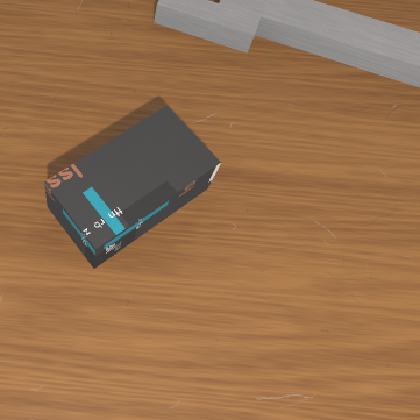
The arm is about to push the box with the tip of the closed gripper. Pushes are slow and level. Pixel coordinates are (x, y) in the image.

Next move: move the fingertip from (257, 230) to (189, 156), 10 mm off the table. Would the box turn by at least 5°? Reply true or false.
true
